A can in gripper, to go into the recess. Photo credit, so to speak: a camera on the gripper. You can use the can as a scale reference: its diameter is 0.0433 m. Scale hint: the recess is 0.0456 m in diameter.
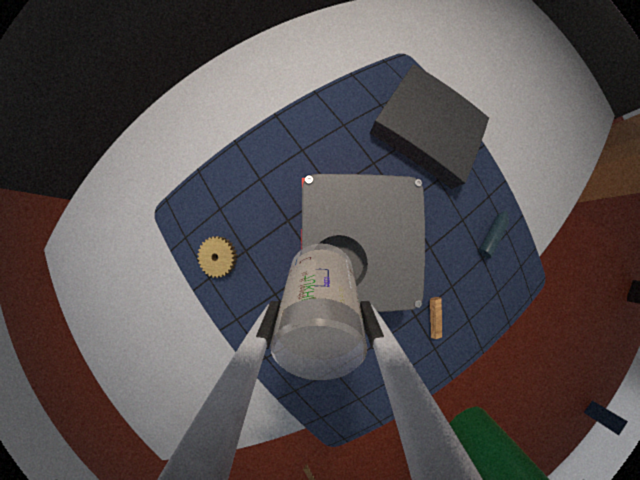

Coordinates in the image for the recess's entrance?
x=339, y=264
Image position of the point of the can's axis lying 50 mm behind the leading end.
x=319, y=318
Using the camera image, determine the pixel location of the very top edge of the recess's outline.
x=339, y=235
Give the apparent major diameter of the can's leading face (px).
55 px
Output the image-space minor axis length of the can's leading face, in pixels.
48 px
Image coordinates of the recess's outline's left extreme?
x=309, y=264
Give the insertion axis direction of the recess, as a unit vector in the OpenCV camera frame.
[0.01, 0.01, 1.00]
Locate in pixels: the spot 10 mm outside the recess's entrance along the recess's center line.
x=340, y=265
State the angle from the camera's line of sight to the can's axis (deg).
30°
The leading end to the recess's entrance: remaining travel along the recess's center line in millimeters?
Unclear from nearly end-on: roughly 2 to 21 mm. A side view would help.
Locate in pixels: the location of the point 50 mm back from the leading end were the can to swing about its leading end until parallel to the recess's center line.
x=321, y=283
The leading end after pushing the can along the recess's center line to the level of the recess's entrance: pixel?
x=321, y=267
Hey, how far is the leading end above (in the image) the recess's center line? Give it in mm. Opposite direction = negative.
-3
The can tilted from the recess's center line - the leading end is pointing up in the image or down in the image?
up
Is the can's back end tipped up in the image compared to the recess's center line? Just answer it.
no
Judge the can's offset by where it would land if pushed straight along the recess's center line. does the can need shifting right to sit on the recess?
yes
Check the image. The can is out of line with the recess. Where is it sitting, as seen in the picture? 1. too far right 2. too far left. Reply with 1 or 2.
2
